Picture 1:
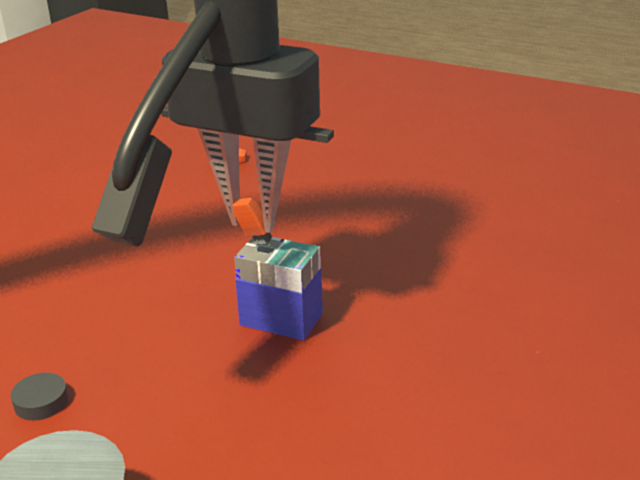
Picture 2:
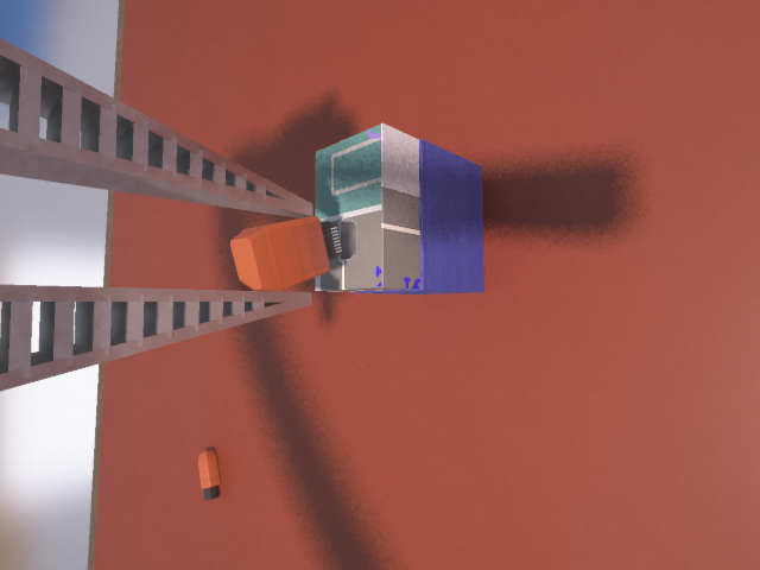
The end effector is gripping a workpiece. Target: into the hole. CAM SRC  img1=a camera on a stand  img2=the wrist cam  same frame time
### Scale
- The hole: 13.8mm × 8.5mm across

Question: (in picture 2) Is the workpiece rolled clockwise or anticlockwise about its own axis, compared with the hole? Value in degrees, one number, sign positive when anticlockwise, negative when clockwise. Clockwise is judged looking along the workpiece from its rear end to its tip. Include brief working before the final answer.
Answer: Across its tip, its midline runs from [327, 221] to [334, 258]
Matched to the hole, that would run from [327, 221] to [335, 258]
So it's rolled about 1° clockwise
Answer: -1
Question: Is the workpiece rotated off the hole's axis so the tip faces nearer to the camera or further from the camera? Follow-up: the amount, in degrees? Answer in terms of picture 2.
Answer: Further, 16 degrees
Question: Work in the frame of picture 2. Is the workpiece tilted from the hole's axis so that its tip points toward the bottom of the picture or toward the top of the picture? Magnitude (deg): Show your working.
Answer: Tip at [331, 240]
30 mm back along its center line: [268, 258]
If it were straight, that would be at [251, 228]
The difference has a component of 26.1 px toward the bottom of the picture
At about 3.43 px/mm, that's 26.1 / 3.43 = 7.6 mm
Its rear end leans asin(7.6 / 30) = 15° that way, so its tip points toward the top of the picture
Answer: Up, 15 degrees
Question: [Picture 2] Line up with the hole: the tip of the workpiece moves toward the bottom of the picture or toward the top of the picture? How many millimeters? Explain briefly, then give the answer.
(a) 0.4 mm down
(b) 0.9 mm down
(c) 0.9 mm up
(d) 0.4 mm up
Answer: Tip at [331, 240], hole at [348, 239]
Gap along the axis ≈ 7.7 mm
Pushed straight in, it lands at [347, 242]
Its miss has a component of 2.6 px toward the bottom of the picture
Scale that way ≈ 2.78 px/mm
Offset = 2.6 / 2.78 = 0.9 mm
Answer: c
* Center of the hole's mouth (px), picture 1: [265, 249]
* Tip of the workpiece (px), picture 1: [263, 240]
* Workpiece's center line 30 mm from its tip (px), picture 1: [247, 210]
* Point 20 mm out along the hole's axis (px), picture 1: [263, 227]
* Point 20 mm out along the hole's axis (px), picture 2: [302, 233]
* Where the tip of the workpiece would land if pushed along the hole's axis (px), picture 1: [264, 249]
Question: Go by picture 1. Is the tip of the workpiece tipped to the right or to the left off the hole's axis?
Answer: Right
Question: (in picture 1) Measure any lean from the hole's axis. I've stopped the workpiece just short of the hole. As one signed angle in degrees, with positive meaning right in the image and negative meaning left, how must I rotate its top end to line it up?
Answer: 21°
